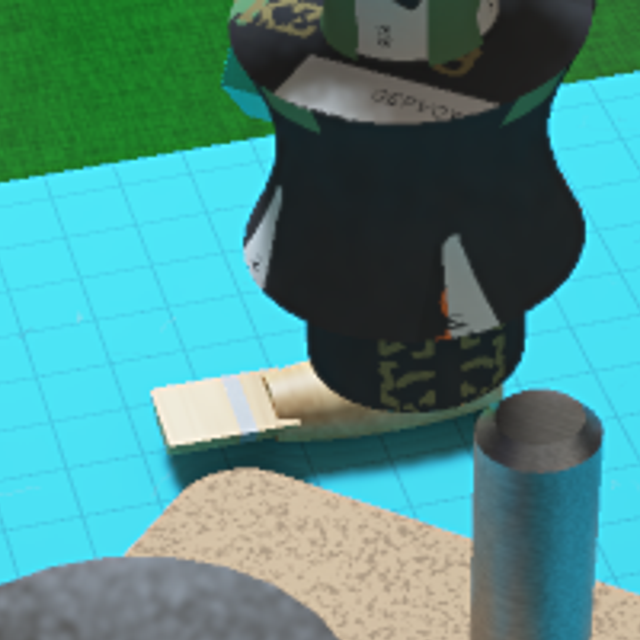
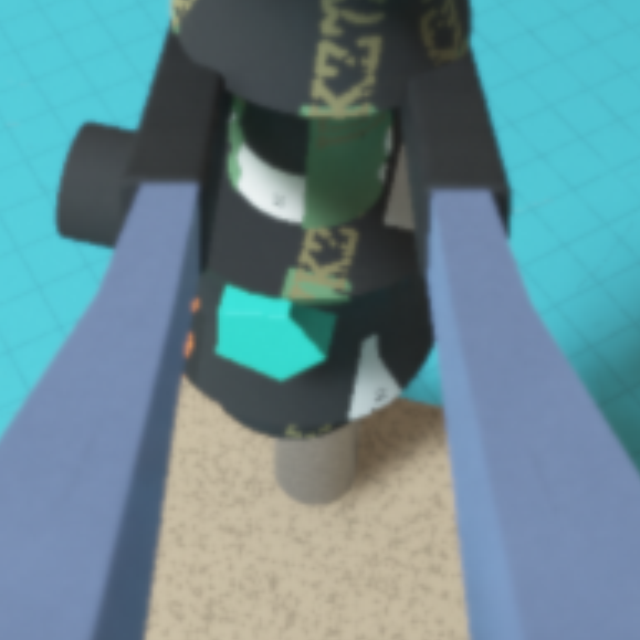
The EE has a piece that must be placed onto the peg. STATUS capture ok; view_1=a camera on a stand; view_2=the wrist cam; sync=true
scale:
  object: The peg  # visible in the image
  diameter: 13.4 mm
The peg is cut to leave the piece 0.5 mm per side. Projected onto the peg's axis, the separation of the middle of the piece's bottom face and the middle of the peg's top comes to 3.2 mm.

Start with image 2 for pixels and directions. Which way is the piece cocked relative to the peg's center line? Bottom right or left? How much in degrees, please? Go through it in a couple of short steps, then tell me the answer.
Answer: Bottom at [290, 359]
50 mm back along its center line: [314, 90]
If it were straight, that would be at [296, 85]
The difference has a component of 17.7 px right
At about 9.8 px/mm, that's 17.7 / 9.8 = 1.8 mm
Its rear end leans asin(1.8 / 50) = 2° that way, so its bottom points left
Answer: 2° left

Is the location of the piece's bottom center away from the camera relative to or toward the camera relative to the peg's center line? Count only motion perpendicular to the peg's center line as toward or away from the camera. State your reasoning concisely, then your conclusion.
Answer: Image 2: bottom at [290, 359], peg at [323, 281]
Image 1: bottom at [416, 345], peg at [539, 416]
Let g be the gap along the axis, d the offset away from image 2's camera, and s the offset to the right in image 2
s ≈ -3.9 mm
In image 2 it looks -9.9 mm out along the axis: 0.59 g + 0.81 d + 0.01 s = -9.9
In image 1 it looks 7.0 mm out along the axis: 0.8 g - 0.15 d - 0.58 s = 7.0
Solving: g = 3.2 mm, d = -14.5 mm
Answer: toward

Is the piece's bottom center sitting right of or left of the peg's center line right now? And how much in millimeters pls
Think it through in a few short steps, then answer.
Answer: Bottom at [290, 359], peg at [323, 281]
Gap along the axis ≈ 3.2 mm
Pushed straight on, it lands at [290, 373]
Its miss has a component of 29.9 px left
Scale that way ≈ 7.58 px/mm
Offset = 29.9 / 7.58 = 3.9 mm
Answer: 3.9 mm left
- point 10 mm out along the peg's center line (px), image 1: [543, 335]
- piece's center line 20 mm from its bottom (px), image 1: [412, 181]
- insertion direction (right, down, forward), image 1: [0.06, 0.64, 0.76]
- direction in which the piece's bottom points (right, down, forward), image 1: [0.08, 0.62, 0.78]
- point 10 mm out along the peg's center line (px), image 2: [325, 236]
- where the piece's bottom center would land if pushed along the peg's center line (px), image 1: [415, 370]

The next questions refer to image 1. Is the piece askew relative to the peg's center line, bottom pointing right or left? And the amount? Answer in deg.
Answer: 1° right

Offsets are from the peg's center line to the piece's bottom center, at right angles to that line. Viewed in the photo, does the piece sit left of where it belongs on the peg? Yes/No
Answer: Yes

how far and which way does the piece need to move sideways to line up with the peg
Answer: 13.0 mm right
